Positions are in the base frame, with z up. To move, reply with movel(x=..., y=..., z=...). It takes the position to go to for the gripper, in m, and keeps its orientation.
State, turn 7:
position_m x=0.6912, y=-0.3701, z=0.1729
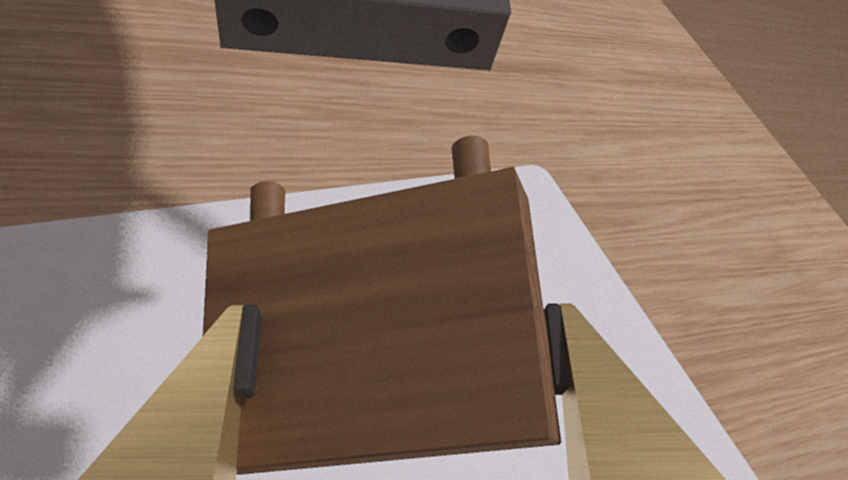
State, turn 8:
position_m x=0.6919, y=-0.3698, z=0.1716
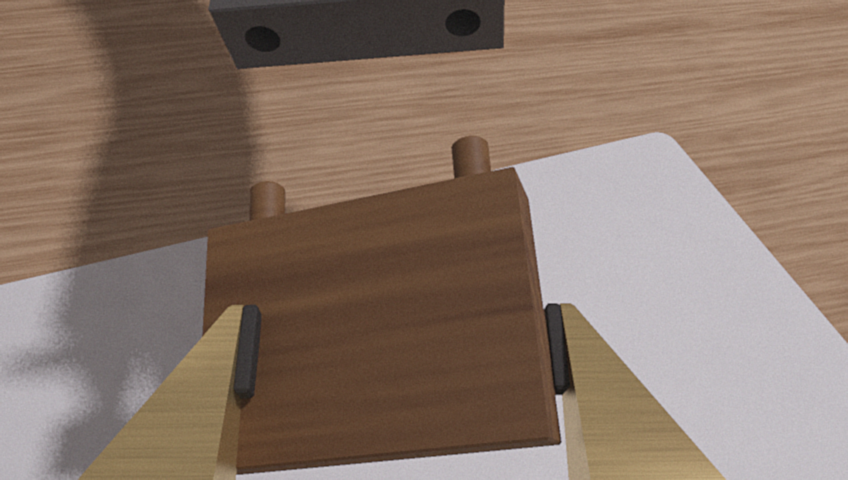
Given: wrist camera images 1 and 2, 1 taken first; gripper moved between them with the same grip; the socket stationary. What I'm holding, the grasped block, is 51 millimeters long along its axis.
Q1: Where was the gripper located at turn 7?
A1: x=0.6912, y=-0.3701, z=0.1729
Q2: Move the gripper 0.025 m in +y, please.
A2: movel(x=0.6919, y=-0.3448, z=0.1716)
